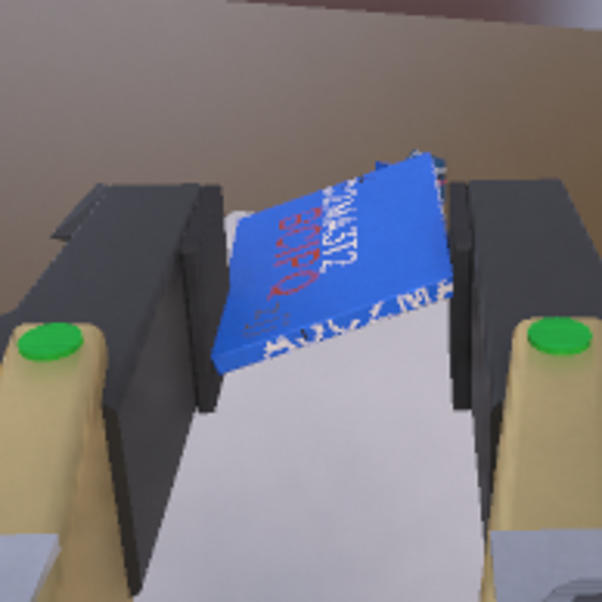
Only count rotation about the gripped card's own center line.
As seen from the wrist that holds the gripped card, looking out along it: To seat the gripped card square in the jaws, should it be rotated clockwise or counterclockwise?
Clockwise
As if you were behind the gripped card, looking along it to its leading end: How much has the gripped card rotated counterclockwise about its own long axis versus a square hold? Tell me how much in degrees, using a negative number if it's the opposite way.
19
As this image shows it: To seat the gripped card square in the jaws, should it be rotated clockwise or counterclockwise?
Clockwise
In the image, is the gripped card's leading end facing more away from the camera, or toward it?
Away
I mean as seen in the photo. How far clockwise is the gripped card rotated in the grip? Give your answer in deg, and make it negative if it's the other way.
-19
